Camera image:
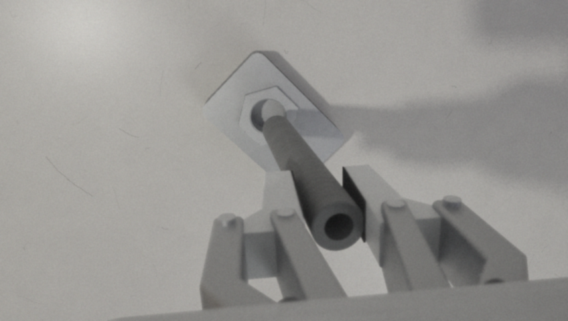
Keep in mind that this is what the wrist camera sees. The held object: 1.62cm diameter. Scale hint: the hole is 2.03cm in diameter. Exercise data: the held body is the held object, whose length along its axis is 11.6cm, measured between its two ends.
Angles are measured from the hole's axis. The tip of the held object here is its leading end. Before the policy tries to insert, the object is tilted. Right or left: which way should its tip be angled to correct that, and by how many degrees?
Right, 5 degrees

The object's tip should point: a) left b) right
b

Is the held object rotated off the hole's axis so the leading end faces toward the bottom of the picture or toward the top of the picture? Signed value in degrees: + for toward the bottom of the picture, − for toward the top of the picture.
0

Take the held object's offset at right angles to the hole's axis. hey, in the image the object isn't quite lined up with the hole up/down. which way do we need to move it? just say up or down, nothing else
up

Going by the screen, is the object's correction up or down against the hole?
The correction is up on the screen.

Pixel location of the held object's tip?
(277, 129)

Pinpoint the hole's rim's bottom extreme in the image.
(268, 133)

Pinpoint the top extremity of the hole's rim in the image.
(268, 99)

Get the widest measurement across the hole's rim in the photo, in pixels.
34 px

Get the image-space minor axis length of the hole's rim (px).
33 px

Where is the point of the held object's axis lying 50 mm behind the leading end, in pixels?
(294, 157)

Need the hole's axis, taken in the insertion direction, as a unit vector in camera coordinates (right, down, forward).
[-0.07, -0.31, 0.95]

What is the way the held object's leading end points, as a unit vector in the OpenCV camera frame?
[-0.16, -0.30, 0.94]

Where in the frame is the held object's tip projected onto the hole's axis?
(269, 124)

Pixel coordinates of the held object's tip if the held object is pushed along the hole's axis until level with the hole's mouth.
(275, 121)
